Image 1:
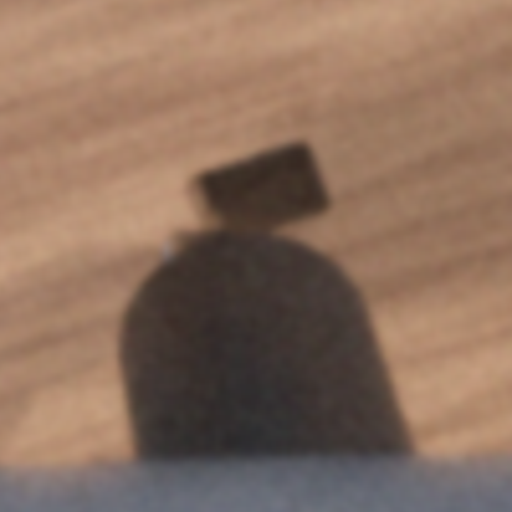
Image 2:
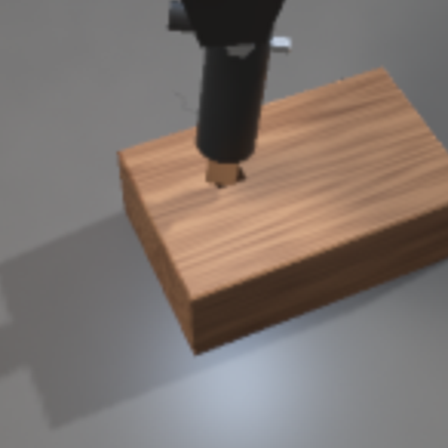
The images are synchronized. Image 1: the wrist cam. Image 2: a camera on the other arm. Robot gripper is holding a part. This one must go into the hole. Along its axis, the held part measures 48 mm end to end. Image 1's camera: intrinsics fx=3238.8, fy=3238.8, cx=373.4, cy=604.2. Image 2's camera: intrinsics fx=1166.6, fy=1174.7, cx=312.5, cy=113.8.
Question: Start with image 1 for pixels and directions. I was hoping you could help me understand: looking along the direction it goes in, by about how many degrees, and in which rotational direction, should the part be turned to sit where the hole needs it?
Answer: 27° counterclockwise
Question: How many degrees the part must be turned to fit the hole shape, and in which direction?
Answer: 27° counterclockwise
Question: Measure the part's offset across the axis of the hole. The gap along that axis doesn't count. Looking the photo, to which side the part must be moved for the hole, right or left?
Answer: Right
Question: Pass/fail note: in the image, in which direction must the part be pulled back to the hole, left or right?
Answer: Right
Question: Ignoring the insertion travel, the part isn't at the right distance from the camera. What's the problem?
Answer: It's too far from the camera.
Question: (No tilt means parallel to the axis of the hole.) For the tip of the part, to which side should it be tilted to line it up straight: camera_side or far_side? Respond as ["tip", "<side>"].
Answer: ["tip", "camera_side"]
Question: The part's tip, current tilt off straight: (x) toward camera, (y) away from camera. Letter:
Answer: y
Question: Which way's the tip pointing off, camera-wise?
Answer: Away from the camera.
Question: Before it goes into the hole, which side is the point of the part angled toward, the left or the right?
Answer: It's angled toward the left.
